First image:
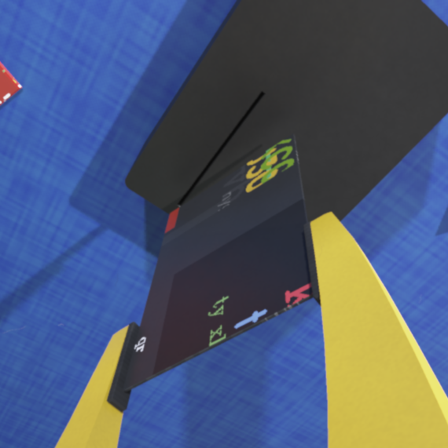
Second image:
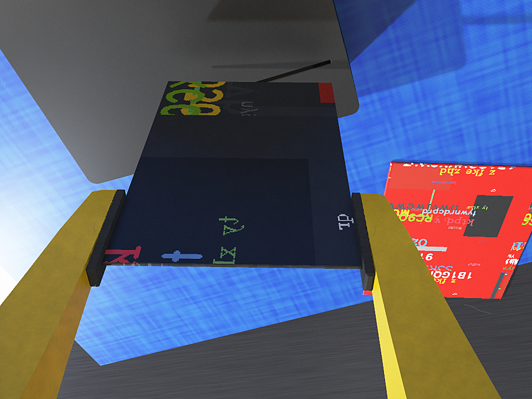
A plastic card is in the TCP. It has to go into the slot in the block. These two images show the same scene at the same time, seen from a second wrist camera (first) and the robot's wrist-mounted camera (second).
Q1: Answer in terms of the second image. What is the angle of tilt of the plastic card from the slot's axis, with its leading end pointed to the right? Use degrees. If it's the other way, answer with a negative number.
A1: 0
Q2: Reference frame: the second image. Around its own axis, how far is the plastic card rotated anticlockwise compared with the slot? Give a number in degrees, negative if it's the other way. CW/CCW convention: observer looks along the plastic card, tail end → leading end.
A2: -18
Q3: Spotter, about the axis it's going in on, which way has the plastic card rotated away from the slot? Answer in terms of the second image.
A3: Clockwise
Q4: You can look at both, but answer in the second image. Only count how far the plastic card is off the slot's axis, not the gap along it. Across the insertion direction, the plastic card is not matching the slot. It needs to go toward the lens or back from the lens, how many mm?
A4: Back from the lens, 6 mm.
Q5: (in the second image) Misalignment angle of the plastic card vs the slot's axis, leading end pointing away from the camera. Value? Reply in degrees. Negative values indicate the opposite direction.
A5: 2
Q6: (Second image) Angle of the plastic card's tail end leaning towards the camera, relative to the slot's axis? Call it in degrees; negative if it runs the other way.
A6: 2
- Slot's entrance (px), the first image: (218, 153)
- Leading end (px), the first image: (229, 176)
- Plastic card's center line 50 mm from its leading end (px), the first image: (221, 255)
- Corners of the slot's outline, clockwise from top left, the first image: (259, 94), (262, 96), (181, 204), (178, 202)
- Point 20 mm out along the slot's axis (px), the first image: (213, 176)
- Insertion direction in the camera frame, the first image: [0.04, -0.59, 0.81]
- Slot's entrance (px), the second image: (255, 84)
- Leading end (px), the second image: (249, 82)
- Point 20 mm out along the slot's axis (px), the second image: (254, 113)
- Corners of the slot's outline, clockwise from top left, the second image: (186, 102), (327, 61), (328, 64), (188, 105)
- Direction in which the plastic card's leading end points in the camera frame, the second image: [0.02, -0.61, 0.79]
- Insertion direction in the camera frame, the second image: [0.01, -0.63, 0.78]
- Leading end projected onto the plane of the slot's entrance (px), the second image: (251, 68)
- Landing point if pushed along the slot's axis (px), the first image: (231, 163)
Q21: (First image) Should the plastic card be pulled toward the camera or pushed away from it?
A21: pulled
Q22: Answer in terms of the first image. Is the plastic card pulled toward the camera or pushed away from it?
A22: pushed
